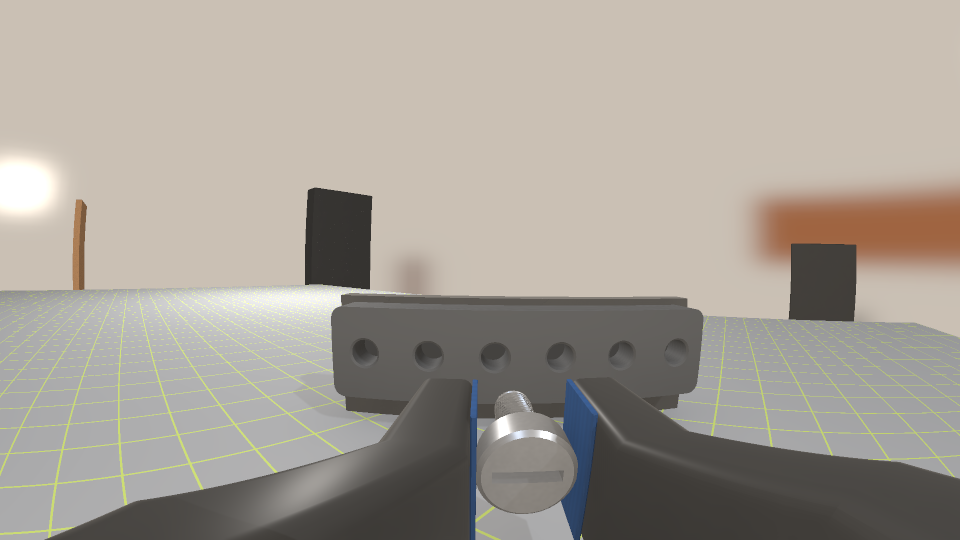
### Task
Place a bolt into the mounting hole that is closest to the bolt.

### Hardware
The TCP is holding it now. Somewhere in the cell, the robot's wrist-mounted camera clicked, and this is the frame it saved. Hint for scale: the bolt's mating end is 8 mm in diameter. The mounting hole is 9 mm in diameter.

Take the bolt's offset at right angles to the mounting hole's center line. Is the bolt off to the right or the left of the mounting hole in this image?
The right
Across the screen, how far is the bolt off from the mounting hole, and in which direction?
2.3 mm to the right
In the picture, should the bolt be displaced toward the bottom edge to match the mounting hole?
No
